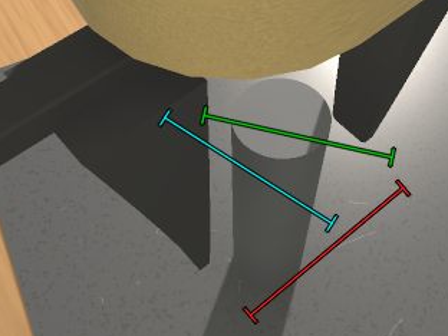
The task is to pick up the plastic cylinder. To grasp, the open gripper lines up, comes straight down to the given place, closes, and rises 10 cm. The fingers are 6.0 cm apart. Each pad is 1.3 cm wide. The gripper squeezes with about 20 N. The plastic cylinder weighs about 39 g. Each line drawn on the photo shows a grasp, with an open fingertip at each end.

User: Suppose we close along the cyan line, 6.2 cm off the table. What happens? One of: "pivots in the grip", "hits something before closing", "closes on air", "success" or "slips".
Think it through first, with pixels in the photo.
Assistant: Open fingertips: (164, 117) and (331, 223)
Way in: clear.
The fingers overlap it by 2.7 cm from their tips.
Width at the pads: 2.7 cm
Once gripped, the pads press on it head-on.
Weight: about 39 g
Center of mass: (272, 202), 0.4 cm horizontally from the middle of where it's gripped
The pads can hold that.
Answer: success
